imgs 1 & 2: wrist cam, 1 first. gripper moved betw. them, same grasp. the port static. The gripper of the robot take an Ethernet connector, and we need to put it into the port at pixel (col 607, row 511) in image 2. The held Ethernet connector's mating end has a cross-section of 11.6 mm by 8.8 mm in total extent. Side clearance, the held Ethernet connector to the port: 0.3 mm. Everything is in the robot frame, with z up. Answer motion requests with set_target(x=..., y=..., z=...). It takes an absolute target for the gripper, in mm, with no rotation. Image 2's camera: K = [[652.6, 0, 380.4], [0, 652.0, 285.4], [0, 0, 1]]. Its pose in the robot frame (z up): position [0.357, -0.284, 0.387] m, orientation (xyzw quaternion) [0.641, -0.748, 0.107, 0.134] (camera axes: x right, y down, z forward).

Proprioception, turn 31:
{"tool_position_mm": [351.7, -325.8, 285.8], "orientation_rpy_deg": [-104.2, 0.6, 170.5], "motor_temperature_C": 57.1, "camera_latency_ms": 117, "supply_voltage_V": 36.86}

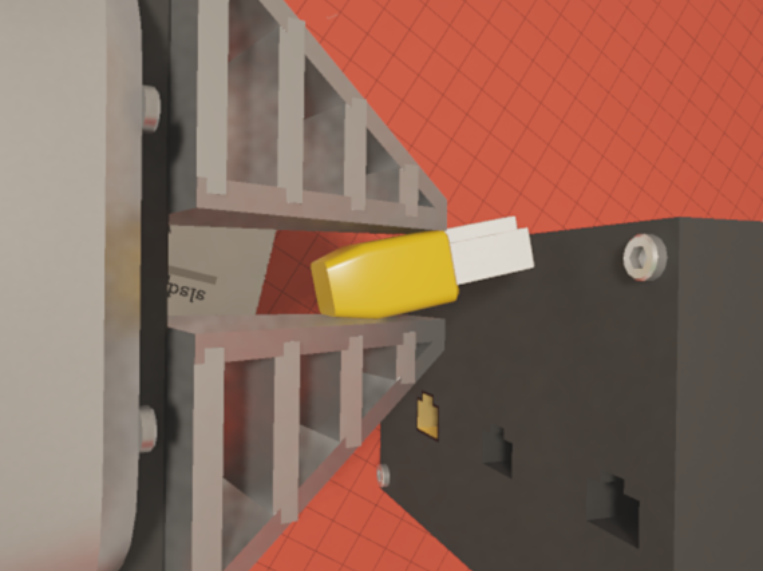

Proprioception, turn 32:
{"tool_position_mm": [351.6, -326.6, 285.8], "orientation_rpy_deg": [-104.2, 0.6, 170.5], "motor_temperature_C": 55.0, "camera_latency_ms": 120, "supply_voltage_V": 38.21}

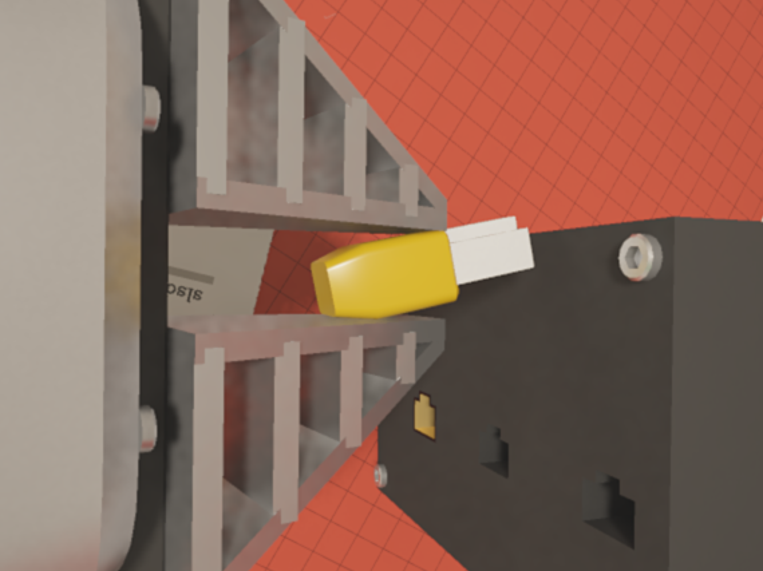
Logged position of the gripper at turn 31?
[351.7, -325.8, 285.8]

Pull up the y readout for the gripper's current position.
-326.6 mm

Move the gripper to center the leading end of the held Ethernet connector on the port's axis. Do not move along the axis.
set_target(x=311.0, y=-319.8, z=303.3)

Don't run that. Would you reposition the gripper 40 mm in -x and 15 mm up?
set_target(x=311.6, y=-326.6, z=300.8)
